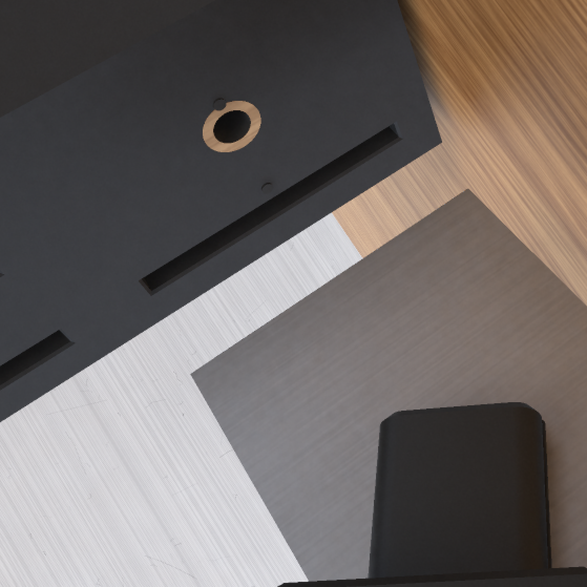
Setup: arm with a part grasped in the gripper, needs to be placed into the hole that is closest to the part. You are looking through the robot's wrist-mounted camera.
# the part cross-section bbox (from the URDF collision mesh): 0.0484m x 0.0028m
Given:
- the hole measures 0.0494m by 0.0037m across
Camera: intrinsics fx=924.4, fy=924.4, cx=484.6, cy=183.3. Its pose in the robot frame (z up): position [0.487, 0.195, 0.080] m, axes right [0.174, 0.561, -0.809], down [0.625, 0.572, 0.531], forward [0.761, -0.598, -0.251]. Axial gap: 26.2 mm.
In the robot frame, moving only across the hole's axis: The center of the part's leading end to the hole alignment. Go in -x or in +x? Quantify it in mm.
+x, 7 mm
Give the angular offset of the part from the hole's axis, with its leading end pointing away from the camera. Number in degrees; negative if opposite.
0
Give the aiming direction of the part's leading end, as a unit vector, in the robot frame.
[-0.01, -1.00, 0.02]
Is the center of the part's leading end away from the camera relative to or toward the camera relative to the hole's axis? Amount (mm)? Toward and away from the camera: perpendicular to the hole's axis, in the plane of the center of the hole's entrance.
Toward, 7 mm
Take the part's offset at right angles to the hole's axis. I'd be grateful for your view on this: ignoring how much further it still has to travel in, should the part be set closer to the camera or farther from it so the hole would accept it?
farther
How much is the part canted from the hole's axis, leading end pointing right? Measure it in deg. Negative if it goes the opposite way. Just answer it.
-1
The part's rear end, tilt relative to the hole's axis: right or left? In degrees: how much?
Right, 1°
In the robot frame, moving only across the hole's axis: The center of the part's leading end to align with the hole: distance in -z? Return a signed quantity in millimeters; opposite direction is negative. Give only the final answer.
0
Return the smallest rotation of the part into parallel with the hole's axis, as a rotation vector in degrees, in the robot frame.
[1, 0, 0]
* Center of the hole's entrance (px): (277, 206)
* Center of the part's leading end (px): (338, 280)
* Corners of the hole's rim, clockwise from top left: (142, 280), (395, 124), (400, 138), (152, 293)
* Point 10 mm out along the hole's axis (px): (303, 241)
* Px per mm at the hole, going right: 6.0
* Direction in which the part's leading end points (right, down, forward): [-0.58, -0.56, 0.59]
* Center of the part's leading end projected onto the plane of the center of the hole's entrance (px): (264, 180)
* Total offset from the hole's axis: 7 mm
